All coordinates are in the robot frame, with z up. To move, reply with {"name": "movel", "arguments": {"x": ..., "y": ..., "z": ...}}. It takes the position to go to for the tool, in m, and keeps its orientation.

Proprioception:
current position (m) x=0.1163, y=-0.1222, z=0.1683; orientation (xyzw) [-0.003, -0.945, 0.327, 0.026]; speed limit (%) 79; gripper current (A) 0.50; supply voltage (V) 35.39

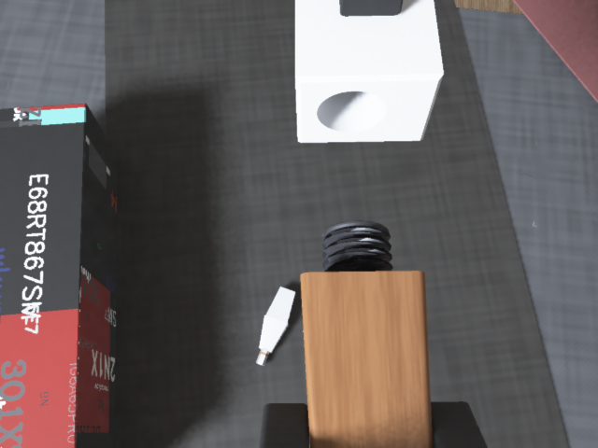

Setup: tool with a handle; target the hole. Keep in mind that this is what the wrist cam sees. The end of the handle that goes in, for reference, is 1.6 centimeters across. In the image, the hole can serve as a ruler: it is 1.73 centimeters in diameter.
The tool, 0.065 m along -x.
{"name": "movel", "arguments": {"x": 0.0513, "y": -0.1222, "z": 0.1683}}
